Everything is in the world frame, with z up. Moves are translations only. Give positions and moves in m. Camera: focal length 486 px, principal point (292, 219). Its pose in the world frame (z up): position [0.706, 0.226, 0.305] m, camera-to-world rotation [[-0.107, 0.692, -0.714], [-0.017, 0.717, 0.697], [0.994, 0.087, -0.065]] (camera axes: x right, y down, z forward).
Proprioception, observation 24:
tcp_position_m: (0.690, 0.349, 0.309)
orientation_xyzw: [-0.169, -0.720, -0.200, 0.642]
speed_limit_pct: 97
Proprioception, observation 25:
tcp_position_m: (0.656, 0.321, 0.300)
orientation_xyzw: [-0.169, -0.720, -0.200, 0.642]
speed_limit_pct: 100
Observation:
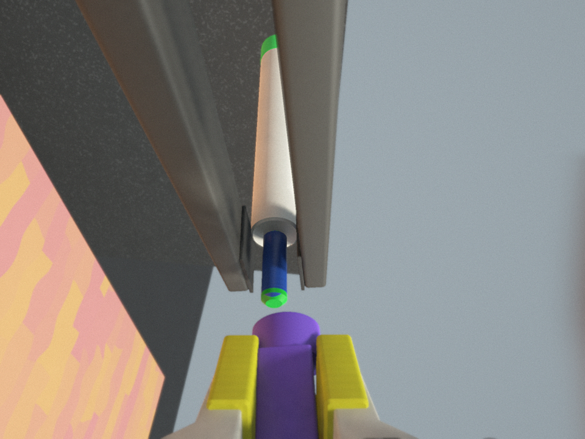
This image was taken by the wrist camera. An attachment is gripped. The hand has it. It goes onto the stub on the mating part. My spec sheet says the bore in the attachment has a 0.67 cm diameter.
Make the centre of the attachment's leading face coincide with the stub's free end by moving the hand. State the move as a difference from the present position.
(-0.009, 0.003, -0.004)
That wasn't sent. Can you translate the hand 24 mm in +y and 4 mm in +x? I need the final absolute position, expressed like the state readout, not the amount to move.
(0.660, 0.345, 0.300)
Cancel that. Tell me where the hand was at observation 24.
(0.690, 0.349, 0.309)
